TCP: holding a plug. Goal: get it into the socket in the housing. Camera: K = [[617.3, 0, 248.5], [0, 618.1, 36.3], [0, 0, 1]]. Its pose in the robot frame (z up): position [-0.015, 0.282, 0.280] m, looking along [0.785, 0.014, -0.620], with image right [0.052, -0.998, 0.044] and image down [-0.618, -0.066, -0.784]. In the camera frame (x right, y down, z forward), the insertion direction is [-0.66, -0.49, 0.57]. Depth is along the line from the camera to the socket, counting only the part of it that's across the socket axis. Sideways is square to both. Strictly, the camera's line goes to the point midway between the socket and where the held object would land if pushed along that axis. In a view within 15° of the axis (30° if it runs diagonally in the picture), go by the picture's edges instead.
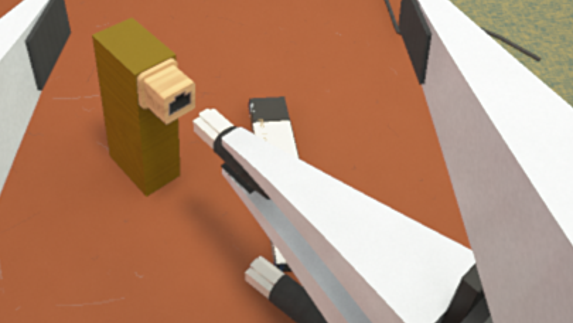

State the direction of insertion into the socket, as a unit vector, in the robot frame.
[0.71, 0.70, 0.00]

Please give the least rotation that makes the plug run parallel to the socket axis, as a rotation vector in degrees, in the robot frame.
[0, 0, 0]

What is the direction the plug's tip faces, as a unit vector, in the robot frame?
[0.71, 0.70, 0.00]

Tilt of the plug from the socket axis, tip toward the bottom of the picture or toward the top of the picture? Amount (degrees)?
0°

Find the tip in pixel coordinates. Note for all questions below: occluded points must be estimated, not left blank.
(203, 119)

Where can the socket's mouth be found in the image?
(180, 103)

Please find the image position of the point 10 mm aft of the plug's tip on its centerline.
(217, 132)

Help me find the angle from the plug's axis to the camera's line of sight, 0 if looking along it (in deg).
57°

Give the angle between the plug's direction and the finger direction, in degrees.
0°

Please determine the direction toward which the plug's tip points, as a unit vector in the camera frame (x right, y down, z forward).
[-0.66, -0.49, 0.57]

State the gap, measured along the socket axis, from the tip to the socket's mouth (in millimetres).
14.7 mm

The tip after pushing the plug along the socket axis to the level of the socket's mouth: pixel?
(183, 101)

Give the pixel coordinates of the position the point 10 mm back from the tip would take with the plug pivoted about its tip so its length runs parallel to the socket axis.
(217, 132)
